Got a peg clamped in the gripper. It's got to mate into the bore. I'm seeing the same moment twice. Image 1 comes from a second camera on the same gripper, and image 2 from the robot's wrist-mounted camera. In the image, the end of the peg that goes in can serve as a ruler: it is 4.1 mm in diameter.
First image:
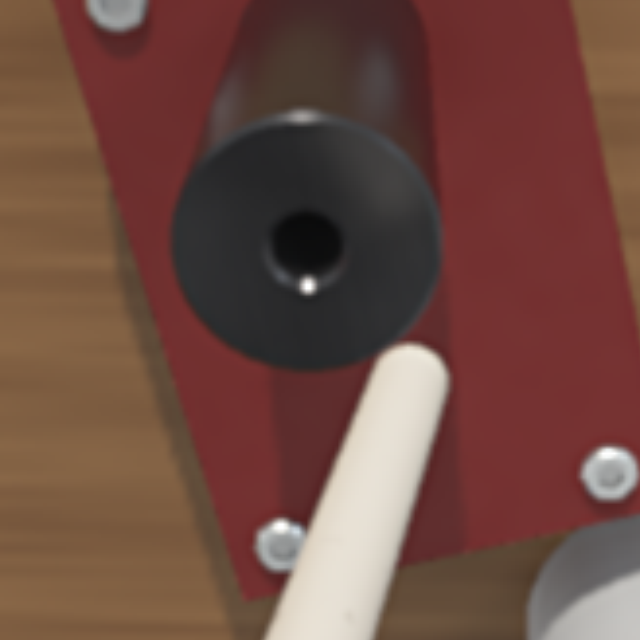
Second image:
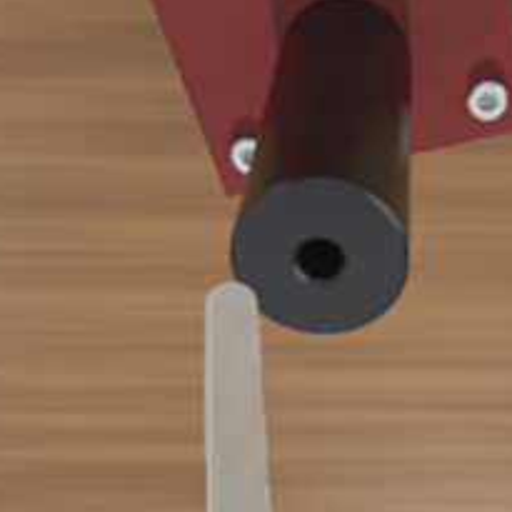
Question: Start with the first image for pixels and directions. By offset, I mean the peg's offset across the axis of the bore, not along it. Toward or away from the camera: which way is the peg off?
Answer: Away from the camera
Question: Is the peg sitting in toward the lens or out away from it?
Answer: out
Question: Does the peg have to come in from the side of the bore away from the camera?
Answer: Yes
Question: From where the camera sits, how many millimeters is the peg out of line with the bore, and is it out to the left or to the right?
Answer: 6 mm, to the right
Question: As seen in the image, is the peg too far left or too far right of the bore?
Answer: Too far right
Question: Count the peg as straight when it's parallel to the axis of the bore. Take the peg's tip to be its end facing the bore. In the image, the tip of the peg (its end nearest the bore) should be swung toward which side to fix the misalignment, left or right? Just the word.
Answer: left
